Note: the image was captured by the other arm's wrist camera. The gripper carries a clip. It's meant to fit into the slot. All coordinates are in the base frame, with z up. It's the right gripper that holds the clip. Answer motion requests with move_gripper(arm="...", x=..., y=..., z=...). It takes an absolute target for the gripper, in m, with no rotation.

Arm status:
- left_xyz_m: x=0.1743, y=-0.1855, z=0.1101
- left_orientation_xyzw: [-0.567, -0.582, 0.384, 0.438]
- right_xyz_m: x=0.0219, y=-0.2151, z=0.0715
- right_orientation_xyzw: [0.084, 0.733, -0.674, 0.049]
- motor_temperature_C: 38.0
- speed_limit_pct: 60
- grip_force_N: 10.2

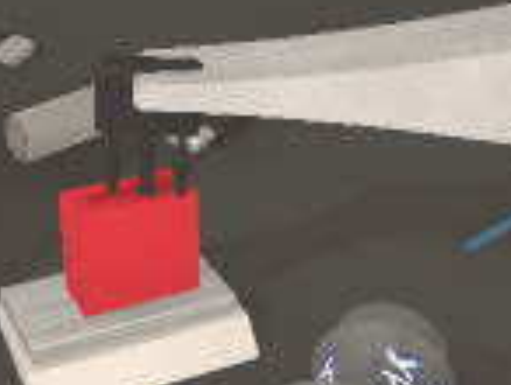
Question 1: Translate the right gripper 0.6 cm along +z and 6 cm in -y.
move_gripper(arm="right", x=0.0219, y=-0.2751, z=0.0775)
